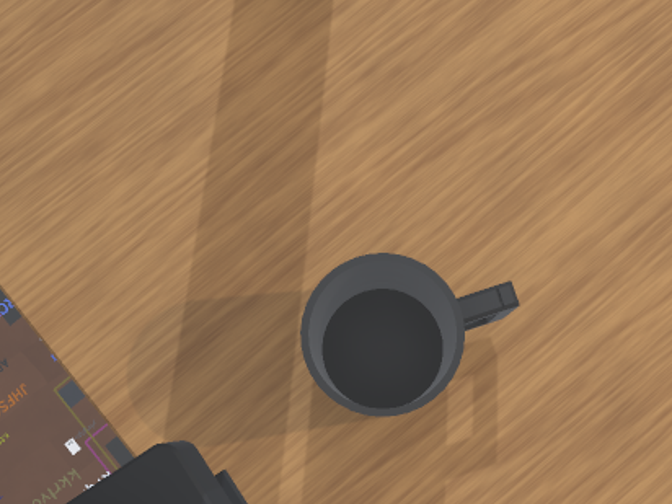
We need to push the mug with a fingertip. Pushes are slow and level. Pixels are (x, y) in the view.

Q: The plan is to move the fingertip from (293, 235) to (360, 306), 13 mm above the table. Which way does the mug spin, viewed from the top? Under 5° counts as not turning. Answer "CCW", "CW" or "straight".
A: straight
